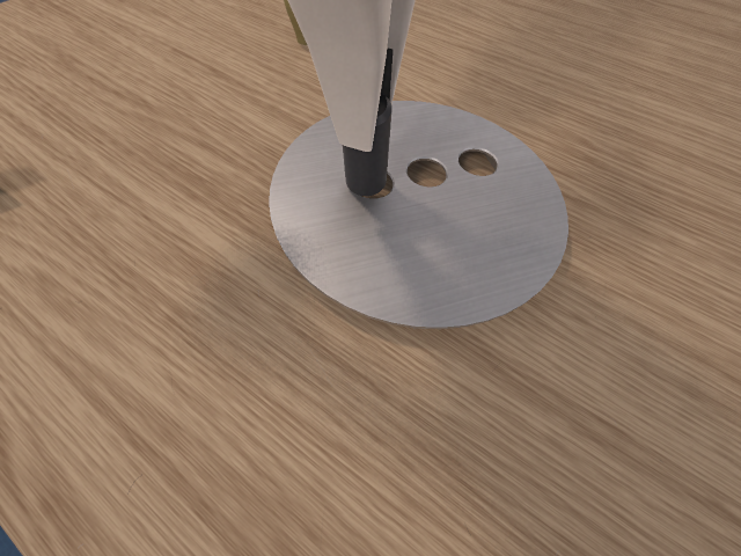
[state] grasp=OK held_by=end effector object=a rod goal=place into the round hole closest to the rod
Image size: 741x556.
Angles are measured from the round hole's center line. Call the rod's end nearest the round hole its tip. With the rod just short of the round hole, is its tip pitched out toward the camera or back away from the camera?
Back away from the camera
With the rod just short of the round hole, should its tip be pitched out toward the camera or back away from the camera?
Out toward the camera
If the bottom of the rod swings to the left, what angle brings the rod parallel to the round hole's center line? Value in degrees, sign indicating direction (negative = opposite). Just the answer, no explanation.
+2
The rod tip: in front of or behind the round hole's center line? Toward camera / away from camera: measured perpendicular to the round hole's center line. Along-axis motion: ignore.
in front
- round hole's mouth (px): [372, 182]
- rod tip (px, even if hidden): [366, 181]
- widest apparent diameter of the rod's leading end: 32 px
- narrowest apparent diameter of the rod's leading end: 26 px
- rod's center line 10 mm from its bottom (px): [365, 168]
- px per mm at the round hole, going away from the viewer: 1.4
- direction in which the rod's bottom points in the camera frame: [0.00, 0.39, 0.92]
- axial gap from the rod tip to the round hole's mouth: 1.2 mm
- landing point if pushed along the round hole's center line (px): [365, 183]
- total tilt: 8°
